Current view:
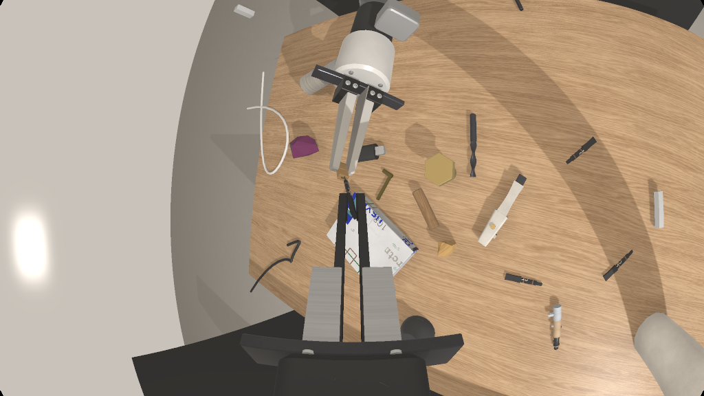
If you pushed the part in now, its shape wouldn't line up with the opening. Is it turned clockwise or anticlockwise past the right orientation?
It's turned clockwise past it.

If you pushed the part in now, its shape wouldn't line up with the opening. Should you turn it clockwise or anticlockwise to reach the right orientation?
Turn it anticlockwise.

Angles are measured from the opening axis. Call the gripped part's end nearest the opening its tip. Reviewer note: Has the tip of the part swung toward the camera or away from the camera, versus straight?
The tip has swung 3° away from the camera.

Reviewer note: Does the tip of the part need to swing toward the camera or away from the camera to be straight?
The tip needs to swing 3° toward the camera.

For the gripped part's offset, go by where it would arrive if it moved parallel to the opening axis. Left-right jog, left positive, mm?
1.5 mm

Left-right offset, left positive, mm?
-1.5 mm

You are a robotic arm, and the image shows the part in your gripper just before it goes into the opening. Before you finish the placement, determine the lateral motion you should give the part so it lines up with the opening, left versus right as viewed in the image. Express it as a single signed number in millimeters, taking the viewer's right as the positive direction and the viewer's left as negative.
-1.5 mm
